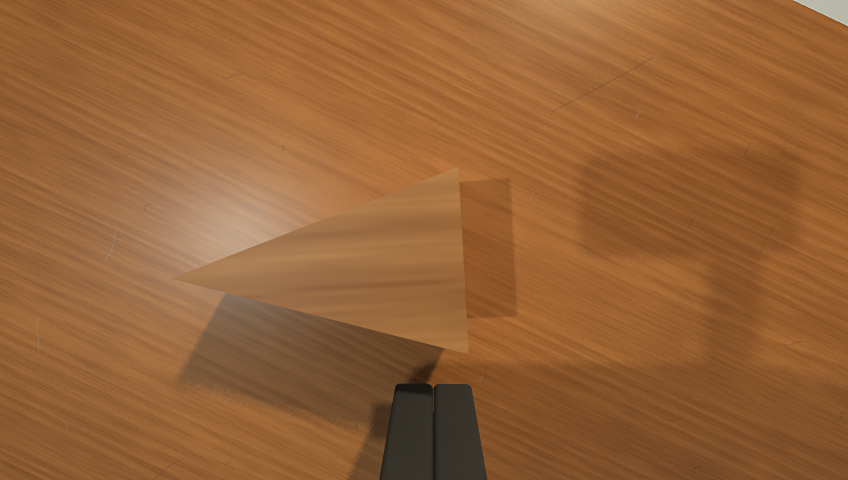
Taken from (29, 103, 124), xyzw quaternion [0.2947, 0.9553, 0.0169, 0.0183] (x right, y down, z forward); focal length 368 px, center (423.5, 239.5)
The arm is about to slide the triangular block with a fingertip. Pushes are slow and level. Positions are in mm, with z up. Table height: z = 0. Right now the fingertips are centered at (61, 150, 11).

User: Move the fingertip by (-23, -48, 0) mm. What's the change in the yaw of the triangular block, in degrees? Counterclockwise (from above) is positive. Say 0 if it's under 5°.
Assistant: 32
